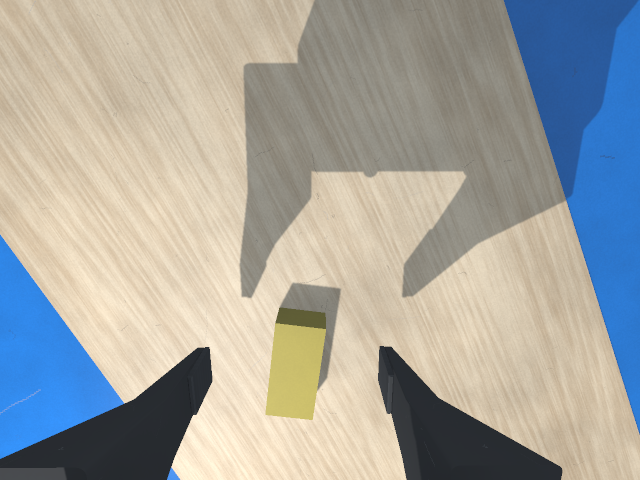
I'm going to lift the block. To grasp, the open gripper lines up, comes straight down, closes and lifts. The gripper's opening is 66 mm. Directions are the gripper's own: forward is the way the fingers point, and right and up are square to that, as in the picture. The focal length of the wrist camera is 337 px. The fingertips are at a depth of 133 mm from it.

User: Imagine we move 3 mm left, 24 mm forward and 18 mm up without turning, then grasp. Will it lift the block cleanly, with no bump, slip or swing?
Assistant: No.

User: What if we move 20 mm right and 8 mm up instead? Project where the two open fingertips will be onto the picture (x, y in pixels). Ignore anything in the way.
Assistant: (261, 345) and (430, 344)

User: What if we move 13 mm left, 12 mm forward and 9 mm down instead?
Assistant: (191, 364) and (342, 363)
